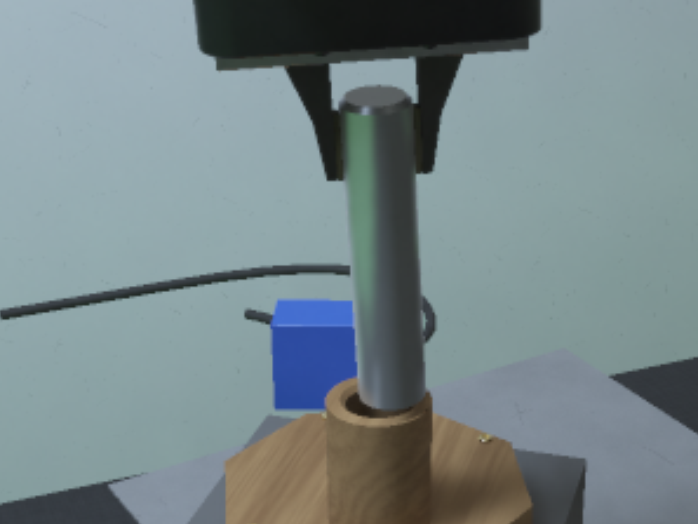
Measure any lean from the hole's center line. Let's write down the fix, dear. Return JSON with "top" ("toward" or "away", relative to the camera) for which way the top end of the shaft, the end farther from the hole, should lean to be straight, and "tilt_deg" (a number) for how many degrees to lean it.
{"top": "away", "tilt_deg": 2}
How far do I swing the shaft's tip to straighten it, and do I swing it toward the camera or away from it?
2°, toward the camera
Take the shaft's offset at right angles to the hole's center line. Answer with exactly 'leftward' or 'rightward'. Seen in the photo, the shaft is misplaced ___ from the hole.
rightward
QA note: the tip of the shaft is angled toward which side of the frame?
Right
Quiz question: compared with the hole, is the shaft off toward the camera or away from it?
Toward it
